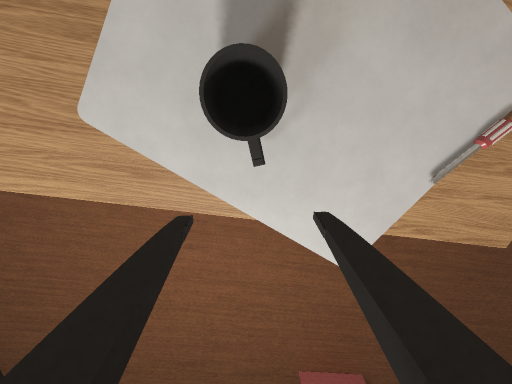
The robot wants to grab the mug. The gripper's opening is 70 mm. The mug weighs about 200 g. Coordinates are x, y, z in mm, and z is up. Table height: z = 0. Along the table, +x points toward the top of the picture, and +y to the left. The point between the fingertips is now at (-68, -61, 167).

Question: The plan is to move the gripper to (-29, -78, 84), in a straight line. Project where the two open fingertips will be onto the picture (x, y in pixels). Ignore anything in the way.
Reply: (232, 132) and (311, 130)

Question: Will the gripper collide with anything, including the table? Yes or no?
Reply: Yes
